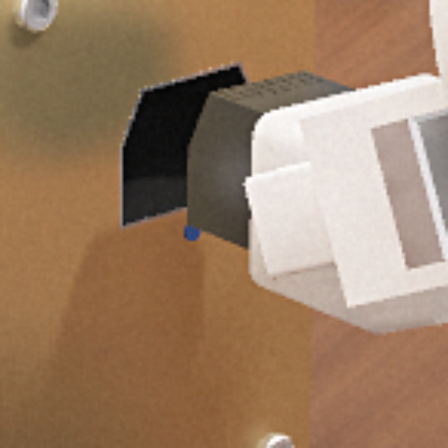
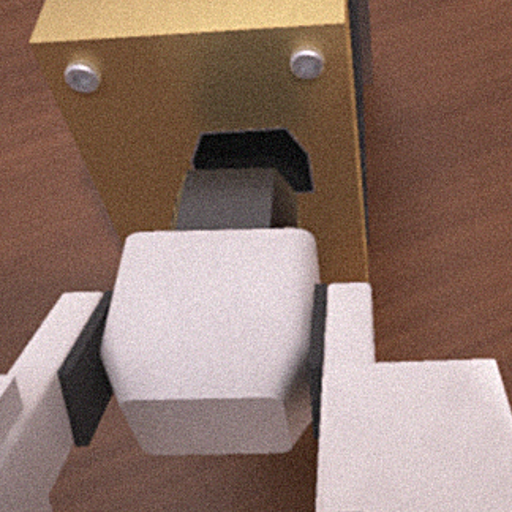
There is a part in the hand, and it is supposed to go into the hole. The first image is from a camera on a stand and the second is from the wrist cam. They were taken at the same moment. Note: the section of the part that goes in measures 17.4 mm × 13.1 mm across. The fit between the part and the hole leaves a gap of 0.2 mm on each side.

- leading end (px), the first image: (254, 144)
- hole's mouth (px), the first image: (191, 142)
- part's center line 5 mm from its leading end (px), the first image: (287, 156)
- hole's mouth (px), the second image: (251, 164)
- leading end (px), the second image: (237, 201)
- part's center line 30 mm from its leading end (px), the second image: (215, 380)
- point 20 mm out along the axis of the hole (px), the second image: (242, 264)
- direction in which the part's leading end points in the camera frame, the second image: [-0.01, -0.78, 0.63]
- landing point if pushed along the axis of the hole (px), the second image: (242, 150)
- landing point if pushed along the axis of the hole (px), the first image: (185, 115)

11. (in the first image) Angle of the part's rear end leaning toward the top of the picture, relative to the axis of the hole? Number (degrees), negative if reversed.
1

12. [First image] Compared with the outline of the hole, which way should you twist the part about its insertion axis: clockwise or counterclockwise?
Twist it counterclockwise.

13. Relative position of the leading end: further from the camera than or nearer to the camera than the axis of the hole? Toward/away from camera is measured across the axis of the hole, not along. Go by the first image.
nearer

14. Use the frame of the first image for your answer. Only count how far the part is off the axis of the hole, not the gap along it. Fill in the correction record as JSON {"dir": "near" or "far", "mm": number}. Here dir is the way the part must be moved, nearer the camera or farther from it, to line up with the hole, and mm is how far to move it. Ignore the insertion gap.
{"dir": "far", "mm": 2.2}

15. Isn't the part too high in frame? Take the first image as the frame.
Yes

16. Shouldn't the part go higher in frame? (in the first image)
No

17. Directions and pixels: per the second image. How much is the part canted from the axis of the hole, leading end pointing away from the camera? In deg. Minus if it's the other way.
1
